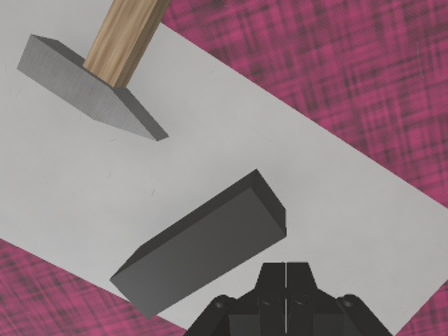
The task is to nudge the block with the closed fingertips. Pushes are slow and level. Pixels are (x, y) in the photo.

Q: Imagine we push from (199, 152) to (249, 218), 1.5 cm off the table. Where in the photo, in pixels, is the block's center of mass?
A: (203, 242)

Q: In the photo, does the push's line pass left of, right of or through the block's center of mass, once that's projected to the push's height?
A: Right of it

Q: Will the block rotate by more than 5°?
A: Yes.
